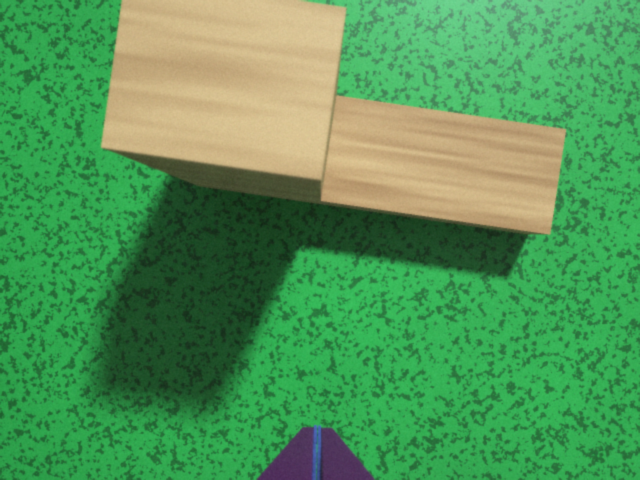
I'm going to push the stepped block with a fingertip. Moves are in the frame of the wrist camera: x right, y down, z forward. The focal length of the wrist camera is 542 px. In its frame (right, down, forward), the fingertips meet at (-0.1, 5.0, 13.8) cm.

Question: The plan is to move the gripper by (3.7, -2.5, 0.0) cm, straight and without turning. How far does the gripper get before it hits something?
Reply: All the way

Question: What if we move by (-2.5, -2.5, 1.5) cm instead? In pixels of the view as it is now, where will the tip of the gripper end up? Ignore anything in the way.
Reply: (227, 328)

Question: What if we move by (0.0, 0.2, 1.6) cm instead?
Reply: (317, 424)
